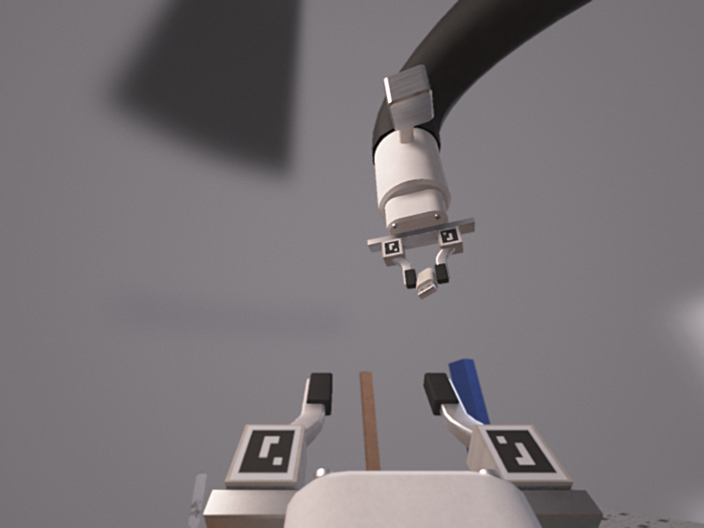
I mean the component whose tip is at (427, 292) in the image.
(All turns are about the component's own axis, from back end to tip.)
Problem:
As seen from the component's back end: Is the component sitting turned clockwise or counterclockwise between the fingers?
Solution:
clockwise
